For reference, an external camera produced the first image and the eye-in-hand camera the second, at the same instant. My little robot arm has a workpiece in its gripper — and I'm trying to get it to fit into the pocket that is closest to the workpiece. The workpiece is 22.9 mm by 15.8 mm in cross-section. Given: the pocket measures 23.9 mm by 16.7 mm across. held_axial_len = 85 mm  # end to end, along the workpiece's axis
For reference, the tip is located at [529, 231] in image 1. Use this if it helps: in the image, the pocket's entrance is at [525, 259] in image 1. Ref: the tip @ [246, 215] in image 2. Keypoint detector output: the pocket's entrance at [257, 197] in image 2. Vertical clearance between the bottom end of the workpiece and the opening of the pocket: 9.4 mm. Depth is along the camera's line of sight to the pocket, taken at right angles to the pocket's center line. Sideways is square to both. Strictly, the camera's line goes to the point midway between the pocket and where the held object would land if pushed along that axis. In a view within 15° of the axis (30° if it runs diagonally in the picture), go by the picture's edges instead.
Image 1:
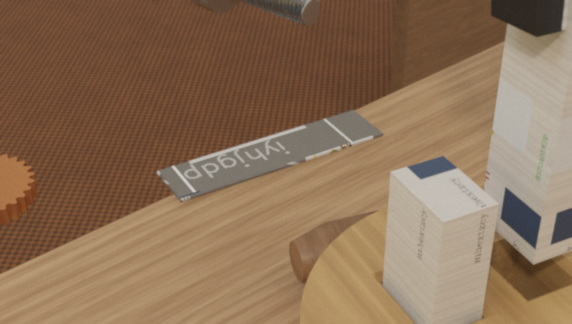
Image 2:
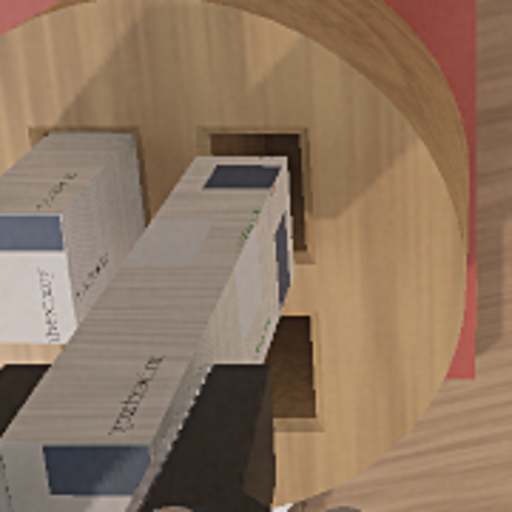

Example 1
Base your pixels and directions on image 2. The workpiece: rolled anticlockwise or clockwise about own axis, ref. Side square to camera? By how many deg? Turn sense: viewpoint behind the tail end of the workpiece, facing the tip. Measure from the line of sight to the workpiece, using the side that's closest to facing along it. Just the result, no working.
anticlockwise, 28°
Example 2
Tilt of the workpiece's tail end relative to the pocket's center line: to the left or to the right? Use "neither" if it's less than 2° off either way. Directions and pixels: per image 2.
neither
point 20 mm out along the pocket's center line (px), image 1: [535, 200]
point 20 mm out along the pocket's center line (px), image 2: [234, 242]
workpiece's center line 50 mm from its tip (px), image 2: [173, 363]
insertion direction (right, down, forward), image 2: [0.01, -0.36, 0.93]
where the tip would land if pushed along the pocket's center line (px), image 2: [257, 195]
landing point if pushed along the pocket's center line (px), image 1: [524, 258]
